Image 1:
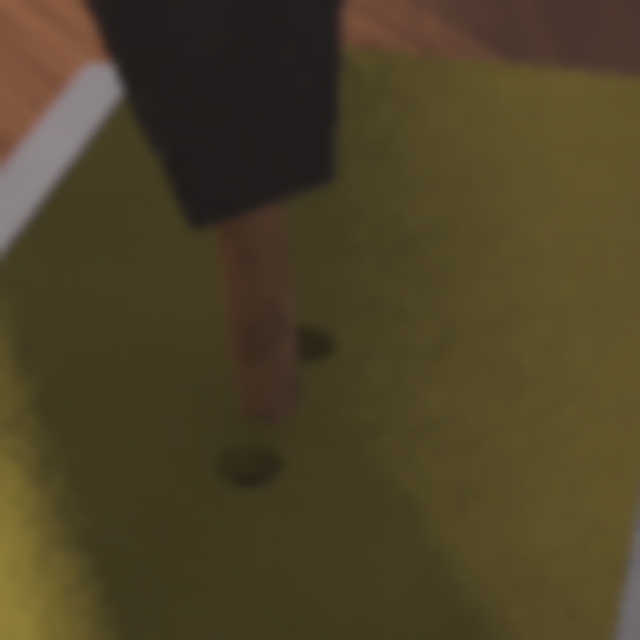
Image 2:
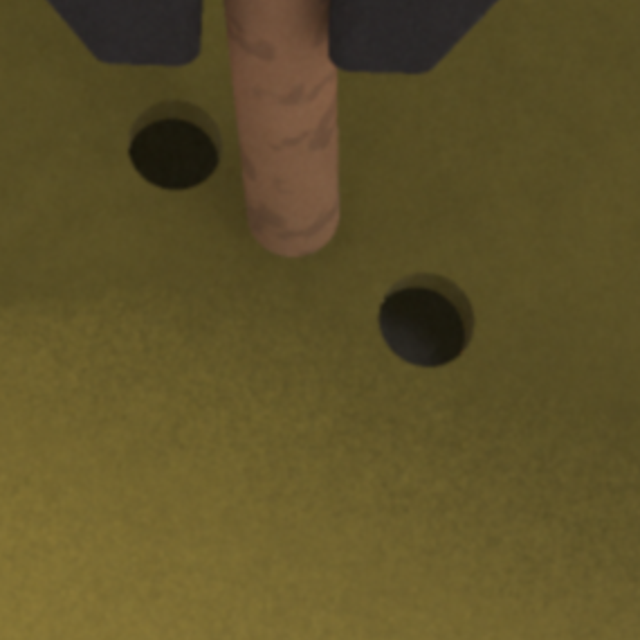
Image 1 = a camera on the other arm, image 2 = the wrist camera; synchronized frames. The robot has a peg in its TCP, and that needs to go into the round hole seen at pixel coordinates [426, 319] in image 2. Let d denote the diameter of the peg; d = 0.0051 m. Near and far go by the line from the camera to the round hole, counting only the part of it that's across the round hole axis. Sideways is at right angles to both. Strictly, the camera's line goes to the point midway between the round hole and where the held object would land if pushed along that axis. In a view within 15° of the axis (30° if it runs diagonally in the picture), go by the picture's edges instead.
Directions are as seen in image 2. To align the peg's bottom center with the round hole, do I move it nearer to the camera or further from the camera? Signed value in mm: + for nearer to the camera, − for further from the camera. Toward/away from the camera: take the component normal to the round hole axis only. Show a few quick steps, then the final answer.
Image 2: bottom at (293, 214), round hole at (426, 319)
Image 1: bottom at (269, 400), round hole at (304, 344)
Let g be the gap along the axis, d the offset away from image 2's camera, and s the offset to the right in image 2
s ≈ -9.1 mm
In image 2 it looks 0.8 mm out along the axis: 0.29 g + 0.95 d + 0.13 s = 0.8
In image 1 it looks -4.4 mm out along the axis: 0.83 g + 0.05 d + 0.55 s = -4.4
Solving: g = 0.6 mm, d = 1.9 mm
Answer: 1.9

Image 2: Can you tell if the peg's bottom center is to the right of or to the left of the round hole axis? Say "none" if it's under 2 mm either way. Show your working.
Bottom at (293, 214), round hole at (426, 319)
Gap along the axis ≈ 0.6 mm
Pushed straight in, it lands at (292, 217)
Its miss has a component of 165.6 px to the left
Scale that way ≈ 18.16 px/mm
Offset = 165.6 / 18.16 = 9.1 mm
Answer: Left

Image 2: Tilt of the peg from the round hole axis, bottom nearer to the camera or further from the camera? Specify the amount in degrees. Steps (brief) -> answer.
Bottom at (293, 214)
20 mm back along its center line: (282, 42)
If it were straight, that would be at (336, 88)
The difference has a component of 21.0 px further from the camera
At about 19.93 px/mm, that's 21.0 / 19.93 = 1.1 mm
Its tail end leans asin(1.1 / 20) = 3° that way, so its bottom points nearer to the camera
Answer: 3 degrees nearer

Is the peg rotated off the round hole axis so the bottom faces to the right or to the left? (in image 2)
Right
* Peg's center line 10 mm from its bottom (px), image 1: (259, 305)
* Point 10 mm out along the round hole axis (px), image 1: (304, 239)
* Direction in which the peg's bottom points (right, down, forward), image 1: [0.07, 0.72, 0.69]
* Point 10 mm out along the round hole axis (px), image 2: (458, 270)
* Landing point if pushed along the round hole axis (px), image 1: (270, 406)
